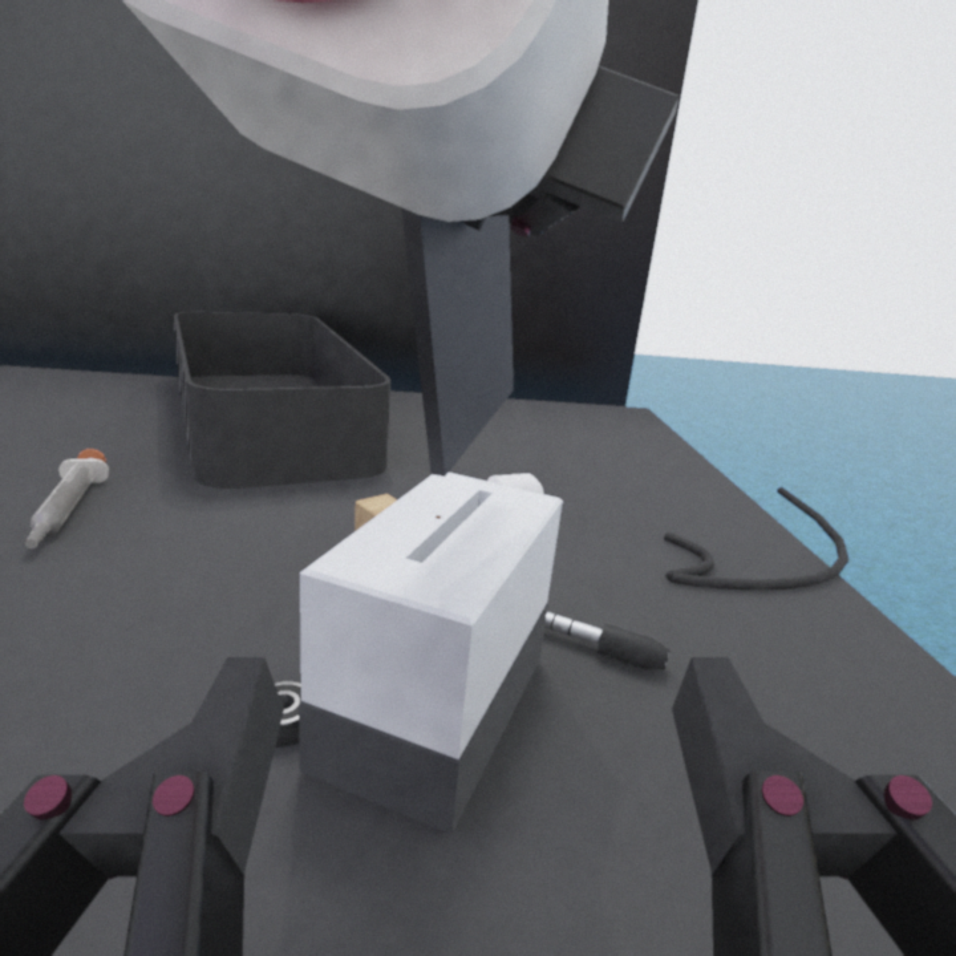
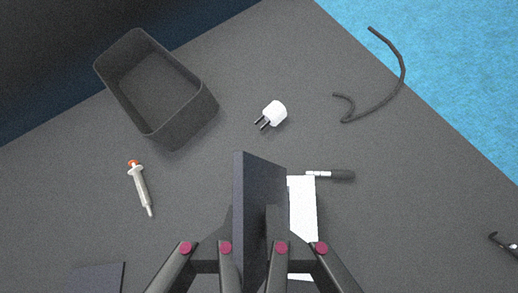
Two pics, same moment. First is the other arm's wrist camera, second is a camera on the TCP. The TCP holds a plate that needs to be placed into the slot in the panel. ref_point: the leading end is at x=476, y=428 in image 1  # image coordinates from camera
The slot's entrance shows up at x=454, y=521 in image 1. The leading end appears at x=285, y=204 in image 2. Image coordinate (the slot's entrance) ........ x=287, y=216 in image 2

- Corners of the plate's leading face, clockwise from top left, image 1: x=501, y=389, x=513, y=390, x=445, y=477, x=430, y=475
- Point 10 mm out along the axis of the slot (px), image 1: x=456, y=492
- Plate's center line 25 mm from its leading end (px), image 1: x=471, y=350
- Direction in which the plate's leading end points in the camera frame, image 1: [0.05, 0.84, 0.54]
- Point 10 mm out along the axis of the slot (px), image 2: x=285, y=215
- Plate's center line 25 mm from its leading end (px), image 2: x=278, y=207
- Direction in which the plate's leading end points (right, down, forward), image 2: [0.33, 0.17, 0.93]
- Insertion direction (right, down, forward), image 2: [0.26, 0.39, 0.88]
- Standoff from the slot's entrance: 29.2 mm
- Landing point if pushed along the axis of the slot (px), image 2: x=289, y=209
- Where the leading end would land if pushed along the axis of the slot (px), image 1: x=468, y=515

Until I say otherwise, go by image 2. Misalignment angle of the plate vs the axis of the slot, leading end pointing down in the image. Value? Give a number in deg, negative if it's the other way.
-13

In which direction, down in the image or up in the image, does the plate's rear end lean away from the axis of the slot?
Down

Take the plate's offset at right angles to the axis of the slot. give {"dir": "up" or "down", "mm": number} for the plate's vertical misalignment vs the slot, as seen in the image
{"dir": "up", "mm": 6.5}

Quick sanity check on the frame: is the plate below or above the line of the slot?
Above

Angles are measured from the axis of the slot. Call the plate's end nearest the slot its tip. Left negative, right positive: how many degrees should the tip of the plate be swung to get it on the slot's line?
-4°

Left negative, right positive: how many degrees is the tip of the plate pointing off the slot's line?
4°

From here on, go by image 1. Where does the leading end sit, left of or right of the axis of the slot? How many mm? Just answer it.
4.2 mm right
